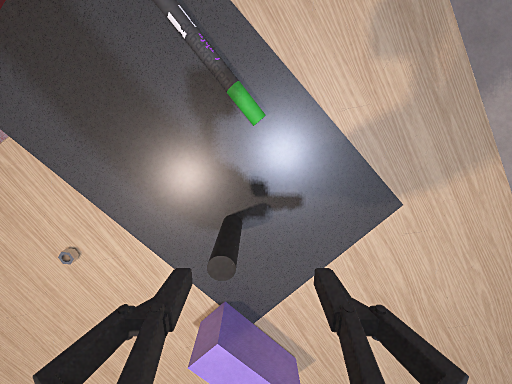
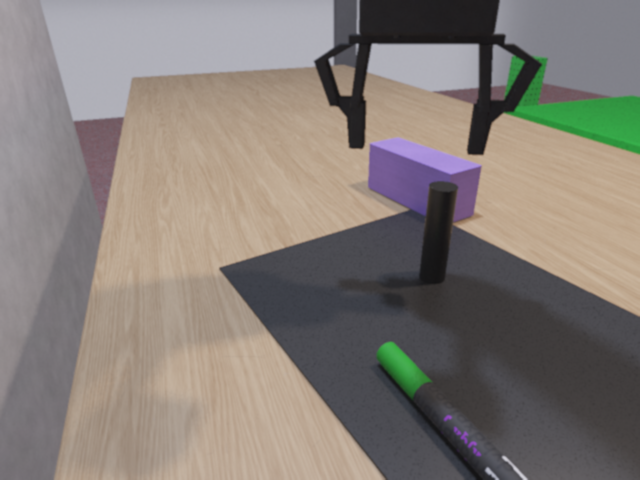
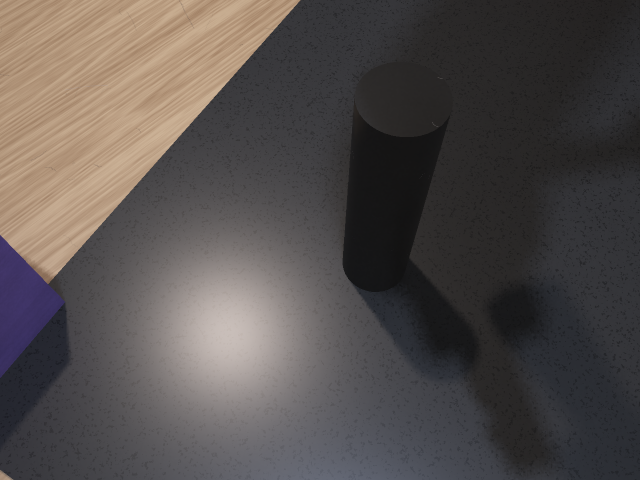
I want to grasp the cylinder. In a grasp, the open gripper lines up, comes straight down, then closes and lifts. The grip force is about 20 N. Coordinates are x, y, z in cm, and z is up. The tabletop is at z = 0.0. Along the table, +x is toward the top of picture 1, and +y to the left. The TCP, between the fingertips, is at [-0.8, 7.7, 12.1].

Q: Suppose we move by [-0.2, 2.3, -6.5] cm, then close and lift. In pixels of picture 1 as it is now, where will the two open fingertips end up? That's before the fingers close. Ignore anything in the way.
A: [186, 232] and [269, 232]

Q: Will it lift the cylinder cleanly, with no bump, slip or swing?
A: No

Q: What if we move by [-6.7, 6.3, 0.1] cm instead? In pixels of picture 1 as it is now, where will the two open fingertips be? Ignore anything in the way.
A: [108, 362] and [217, 362]

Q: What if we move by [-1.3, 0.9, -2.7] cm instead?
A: [191, 267] and [291, 268]

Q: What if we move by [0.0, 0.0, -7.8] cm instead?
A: [214, 224] and [293, 224]

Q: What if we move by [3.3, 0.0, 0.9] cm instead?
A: [182, 234] and [322, 235]

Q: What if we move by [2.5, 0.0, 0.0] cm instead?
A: [189, 239] and [316, 239]

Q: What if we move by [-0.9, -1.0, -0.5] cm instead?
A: [211, 283] and [326, 283]

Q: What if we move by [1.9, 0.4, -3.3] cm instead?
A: [197, 226] and [299, 226]

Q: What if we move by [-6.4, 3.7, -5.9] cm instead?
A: [175, 295] and [254, 295]
